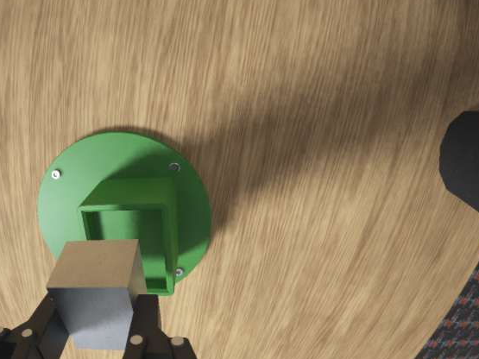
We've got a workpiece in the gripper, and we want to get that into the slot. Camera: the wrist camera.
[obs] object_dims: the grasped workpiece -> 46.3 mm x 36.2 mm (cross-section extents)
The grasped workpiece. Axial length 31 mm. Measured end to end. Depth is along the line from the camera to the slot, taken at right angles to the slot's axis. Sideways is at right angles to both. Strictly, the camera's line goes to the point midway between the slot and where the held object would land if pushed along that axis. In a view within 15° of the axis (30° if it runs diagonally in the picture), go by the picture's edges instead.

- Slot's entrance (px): (127, 254)
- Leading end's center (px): (110, 275)
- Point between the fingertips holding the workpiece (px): (103, 310)
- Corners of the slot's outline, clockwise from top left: (84, 213), (160, 211), (166, 290), (100, 289)
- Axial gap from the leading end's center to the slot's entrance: 20.9 mm
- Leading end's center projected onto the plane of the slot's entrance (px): (119, 253)
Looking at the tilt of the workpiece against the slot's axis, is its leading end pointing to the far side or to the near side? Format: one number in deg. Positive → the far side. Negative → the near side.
-7
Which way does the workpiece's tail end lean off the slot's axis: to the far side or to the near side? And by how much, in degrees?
Far side, 7 degrees
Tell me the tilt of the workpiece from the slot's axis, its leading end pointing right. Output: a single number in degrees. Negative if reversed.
-5
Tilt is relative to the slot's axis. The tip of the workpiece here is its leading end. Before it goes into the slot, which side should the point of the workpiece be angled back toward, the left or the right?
It should be angled back toward the right.
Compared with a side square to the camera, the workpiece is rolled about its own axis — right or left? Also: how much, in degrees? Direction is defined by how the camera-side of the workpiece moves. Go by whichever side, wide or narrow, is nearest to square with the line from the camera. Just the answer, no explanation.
Left, 23 degrees
